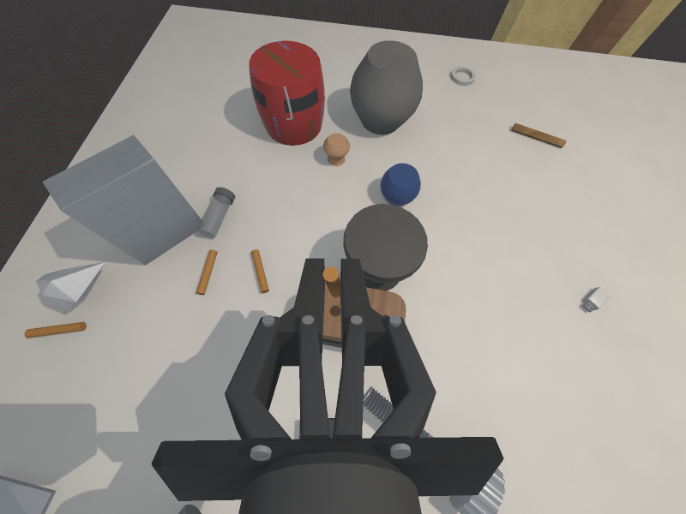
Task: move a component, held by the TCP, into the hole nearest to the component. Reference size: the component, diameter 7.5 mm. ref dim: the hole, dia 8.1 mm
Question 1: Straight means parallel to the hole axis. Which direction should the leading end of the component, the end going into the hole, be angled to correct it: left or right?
left

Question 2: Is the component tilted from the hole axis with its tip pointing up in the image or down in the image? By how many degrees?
6 degrees up

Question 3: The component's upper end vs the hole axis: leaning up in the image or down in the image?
down

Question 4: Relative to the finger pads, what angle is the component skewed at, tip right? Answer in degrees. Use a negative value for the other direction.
+4
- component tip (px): x=336, y=291
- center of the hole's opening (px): x=335, y=310
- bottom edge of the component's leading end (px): x=336, y=297
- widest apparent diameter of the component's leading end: 12 px
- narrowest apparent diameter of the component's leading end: 12 px
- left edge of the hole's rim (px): x=329, y=310
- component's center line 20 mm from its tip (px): x=333, y=284
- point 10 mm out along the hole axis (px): x=335, y=307

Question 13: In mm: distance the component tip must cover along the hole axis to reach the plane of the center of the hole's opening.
Can't tell exactly when looking along the axis: probably 41 to 64 mm. A look from the side would help.
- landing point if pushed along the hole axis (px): x=335, y=309
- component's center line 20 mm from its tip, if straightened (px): x=336, y=281
